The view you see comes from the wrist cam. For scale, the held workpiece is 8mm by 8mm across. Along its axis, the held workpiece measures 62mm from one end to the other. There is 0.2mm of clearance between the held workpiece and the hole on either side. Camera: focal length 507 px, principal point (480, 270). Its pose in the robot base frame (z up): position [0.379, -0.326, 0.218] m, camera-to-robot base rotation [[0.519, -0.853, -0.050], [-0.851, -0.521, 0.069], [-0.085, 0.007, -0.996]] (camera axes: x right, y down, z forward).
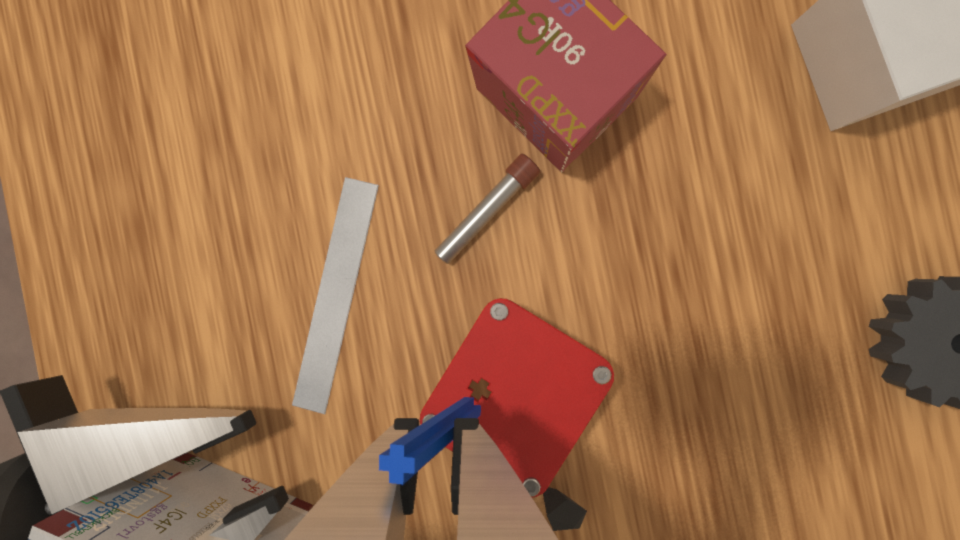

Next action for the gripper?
Tilt the held workpiece's rear end 8 degrees right and 5 degrees down in the image, pivoting on its tip. Turn it 31 degrees clockwise, as seen from its rear end. Move the held workpiece 1.7 mm right and 1.2 mm up in the image. Then push it straight in.
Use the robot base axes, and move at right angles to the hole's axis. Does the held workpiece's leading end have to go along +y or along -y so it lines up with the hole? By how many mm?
-y, 0.9 mm
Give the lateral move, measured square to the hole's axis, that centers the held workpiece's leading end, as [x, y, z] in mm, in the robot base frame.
[1.9, -0.9, 0.0]
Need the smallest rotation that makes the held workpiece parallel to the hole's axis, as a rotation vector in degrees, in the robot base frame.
[10, 0, 0]
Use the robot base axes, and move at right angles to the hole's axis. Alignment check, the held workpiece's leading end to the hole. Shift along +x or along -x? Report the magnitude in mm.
+x, 1.9 mm
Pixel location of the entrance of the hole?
(479, 390)
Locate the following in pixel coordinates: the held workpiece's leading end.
(468, 409)
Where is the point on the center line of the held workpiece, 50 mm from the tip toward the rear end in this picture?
(416, 449)
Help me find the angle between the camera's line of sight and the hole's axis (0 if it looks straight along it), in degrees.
15 degrees
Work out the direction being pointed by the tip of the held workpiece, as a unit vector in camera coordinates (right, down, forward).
[0.23, 0.08, 0.97]
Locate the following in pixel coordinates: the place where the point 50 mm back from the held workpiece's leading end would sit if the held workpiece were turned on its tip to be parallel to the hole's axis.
(446, 469)
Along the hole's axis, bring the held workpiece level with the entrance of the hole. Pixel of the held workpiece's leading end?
(474, 393)
